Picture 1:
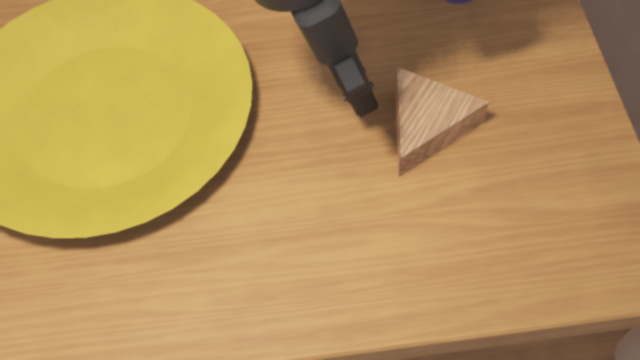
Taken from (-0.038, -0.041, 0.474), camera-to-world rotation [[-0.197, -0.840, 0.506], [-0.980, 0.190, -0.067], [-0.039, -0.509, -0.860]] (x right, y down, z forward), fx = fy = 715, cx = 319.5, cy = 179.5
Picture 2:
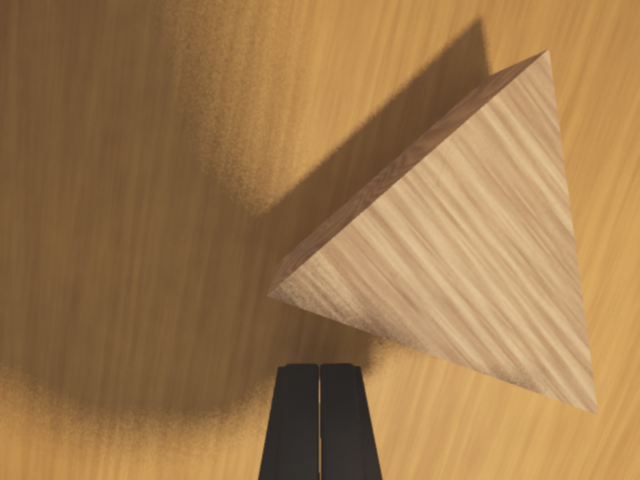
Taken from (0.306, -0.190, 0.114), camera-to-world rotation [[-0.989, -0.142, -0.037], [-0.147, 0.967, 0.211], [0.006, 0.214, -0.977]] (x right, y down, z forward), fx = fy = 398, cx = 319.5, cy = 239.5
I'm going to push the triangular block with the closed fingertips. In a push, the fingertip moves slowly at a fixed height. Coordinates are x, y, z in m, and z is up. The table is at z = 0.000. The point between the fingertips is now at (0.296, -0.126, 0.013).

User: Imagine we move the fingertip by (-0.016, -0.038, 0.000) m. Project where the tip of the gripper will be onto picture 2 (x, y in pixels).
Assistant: (401, 266)

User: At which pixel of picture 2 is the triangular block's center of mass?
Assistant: (450, 250)

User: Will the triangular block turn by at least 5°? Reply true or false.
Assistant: true
